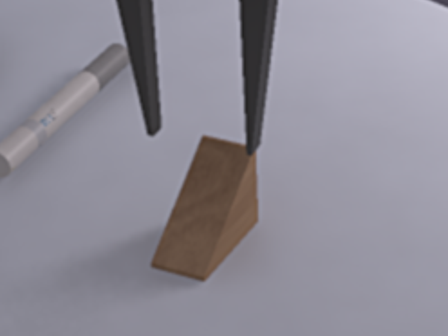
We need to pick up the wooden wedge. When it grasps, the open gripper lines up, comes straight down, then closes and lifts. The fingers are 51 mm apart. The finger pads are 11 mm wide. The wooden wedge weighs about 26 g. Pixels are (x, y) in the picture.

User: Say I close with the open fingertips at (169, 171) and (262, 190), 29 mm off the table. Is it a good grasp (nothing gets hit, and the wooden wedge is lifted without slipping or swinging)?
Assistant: Yes.
